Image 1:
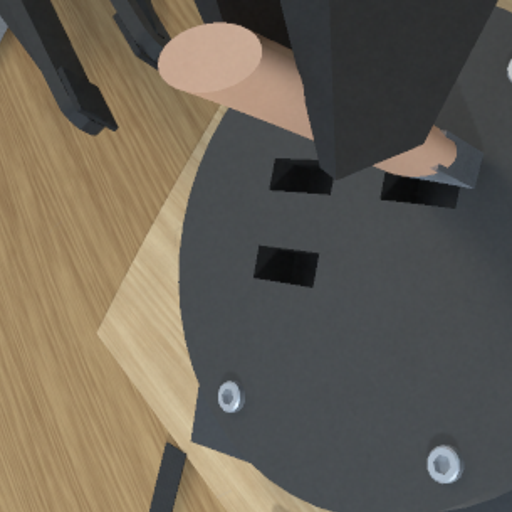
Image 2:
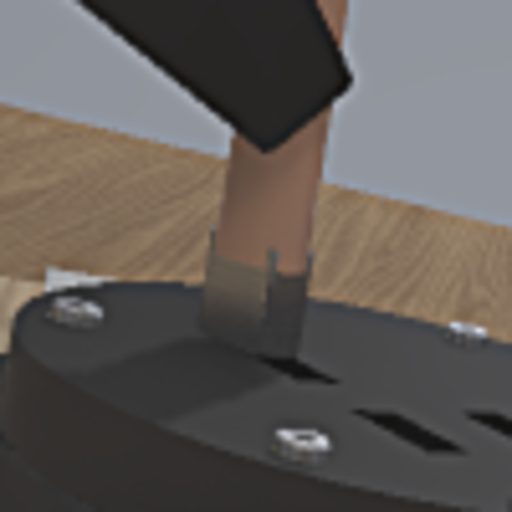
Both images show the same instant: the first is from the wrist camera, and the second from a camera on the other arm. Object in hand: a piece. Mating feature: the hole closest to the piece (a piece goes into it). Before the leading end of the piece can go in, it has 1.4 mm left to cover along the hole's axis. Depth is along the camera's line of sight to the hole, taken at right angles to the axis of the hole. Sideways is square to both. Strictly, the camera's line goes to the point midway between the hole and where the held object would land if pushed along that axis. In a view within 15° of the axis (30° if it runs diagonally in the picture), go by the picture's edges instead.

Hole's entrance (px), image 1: x=420, y=185
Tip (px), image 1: x=440, y=164
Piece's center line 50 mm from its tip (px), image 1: x=266, y=82
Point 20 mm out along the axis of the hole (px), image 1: x=356, y=159
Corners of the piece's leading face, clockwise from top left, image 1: x=408, y=142, x=483, y=154, x=474, y=188, x=399, y=175
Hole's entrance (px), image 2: x=285, y=363
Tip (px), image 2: x=246, y=344
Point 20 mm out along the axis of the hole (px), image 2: x=313, y=227
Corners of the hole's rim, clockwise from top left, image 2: x=231, y=344, x=272, y=346, x=340, y=383, x=298, y=381
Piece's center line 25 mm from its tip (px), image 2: x=274, y=169
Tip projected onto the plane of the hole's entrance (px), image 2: x=244, y=353
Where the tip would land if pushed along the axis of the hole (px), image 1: x=444, y=166
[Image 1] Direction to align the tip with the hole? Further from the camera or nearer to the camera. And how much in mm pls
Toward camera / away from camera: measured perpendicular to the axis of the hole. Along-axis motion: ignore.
Further, 3 mm
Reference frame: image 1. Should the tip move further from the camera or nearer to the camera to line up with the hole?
Further
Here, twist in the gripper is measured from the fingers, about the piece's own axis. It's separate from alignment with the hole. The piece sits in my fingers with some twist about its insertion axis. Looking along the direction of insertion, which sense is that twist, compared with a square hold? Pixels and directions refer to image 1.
Counterclockwise
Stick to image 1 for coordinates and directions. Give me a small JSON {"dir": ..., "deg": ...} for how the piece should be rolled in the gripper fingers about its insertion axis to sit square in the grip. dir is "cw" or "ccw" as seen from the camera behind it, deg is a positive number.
{"dir": "cw", "deg": 25}
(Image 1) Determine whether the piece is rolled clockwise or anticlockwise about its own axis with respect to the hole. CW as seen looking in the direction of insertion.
Clockwise
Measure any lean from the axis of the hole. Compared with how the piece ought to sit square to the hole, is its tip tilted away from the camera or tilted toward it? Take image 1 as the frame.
Away from the camera
